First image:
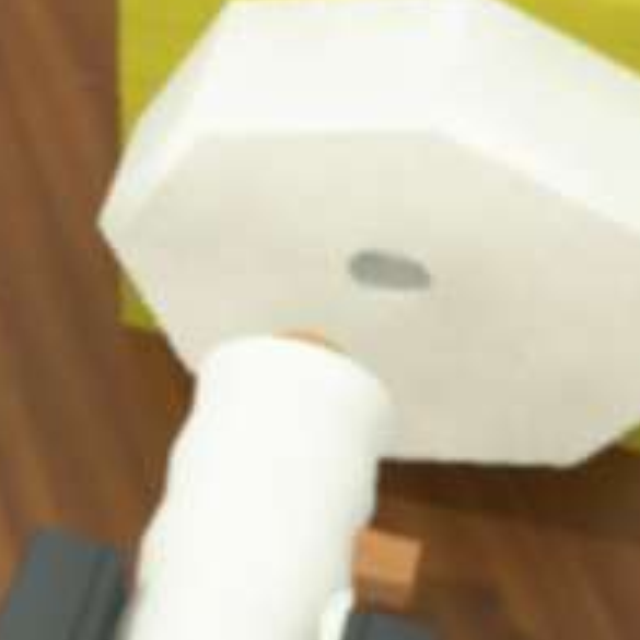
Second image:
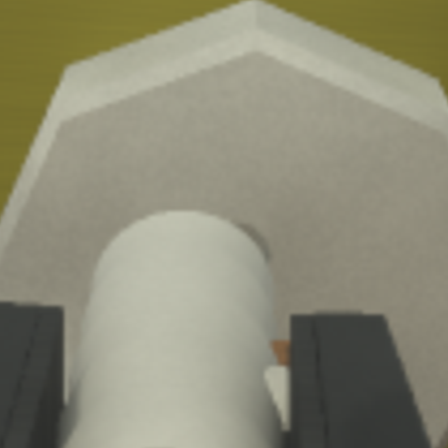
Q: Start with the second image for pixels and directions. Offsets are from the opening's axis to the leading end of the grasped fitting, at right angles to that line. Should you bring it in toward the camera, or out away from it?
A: Out away from it

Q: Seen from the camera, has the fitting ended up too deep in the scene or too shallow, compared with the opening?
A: Too shallow

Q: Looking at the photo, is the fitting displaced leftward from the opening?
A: Yes

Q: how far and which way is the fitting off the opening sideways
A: 6 mm left

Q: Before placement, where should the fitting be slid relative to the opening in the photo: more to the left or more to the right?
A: It should be slid more to the right.

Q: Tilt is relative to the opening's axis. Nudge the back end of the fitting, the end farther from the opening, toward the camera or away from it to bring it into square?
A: Away from it
